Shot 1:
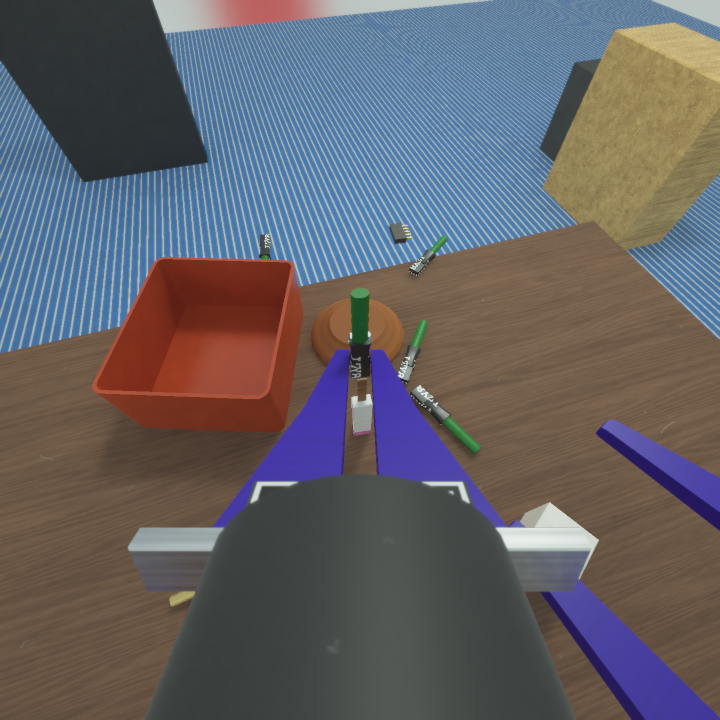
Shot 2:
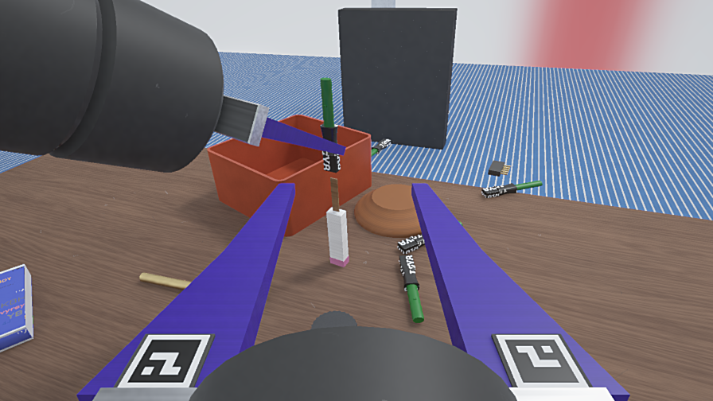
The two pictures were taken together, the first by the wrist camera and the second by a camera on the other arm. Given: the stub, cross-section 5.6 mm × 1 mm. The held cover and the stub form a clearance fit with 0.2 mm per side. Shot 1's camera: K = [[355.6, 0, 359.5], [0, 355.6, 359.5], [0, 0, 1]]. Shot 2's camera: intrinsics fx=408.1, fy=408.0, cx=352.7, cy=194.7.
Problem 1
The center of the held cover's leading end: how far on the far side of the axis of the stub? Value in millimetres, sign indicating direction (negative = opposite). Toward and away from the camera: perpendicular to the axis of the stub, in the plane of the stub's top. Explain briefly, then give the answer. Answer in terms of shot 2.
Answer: Shot 2: bottom at (332, 170), stub at (333, 178)
Shot 1: bottom at (360, 373), stub at (362, 379)
Let g be the gap along the axis, d the offset away from shot 2's camera, and s the offset to the right in shot 2
s ≈ -0.8 mm
In shot 2 it looks 5.9 mm out along the axis: 0.88 g + 0.47 d = 5.9
In shot 1 it looks -1.2 mm across the axis (right is positive): -0.69 d + 0.72 s = -1.2
Solving: g = 6.2 mm, d = 0.9 mm
Final answer: 0.9
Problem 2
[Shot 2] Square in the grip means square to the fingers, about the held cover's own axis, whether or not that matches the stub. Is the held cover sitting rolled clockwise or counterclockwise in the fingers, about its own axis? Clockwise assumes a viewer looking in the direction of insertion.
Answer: Counterclockwise
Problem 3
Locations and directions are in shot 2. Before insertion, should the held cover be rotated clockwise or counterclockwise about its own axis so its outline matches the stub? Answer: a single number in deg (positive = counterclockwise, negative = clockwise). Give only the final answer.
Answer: 1
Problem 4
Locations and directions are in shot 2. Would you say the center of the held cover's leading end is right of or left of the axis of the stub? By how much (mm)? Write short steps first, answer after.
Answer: Bottom at (332, 170), stub at (333, 178)
Gap along the axis ≈ 6.2 mm
Pushed straight on, it lands at (332, 177)
Its miss has a component of 1.1 px left
Scale that way ≈ 1.39 px/mm
Offset = 1.1 / 1.39 = 0.8 mm
Final answer: 0.8 mm left
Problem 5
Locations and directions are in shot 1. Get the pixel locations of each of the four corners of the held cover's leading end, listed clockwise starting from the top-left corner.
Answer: (350, 370), (368, 367), (370, 376), (351, 379)
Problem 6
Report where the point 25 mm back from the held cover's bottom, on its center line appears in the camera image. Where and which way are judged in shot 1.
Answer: (360, 348)
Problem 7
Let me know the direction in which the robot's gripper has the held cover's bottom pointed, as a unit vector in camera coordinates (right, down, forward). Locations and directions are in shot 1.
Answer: [0.00, 0.54, 0.84]
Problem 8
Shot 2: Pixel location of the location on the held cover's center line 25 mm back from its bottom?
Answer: (329, 137)
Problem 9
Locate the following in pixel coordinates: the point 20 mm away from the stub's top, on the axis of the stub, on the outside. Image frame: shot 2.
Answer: (332, 153)
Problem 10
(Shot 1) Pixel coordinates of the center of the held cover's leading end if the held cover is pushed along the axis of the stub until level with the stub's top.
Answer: (360, 378)
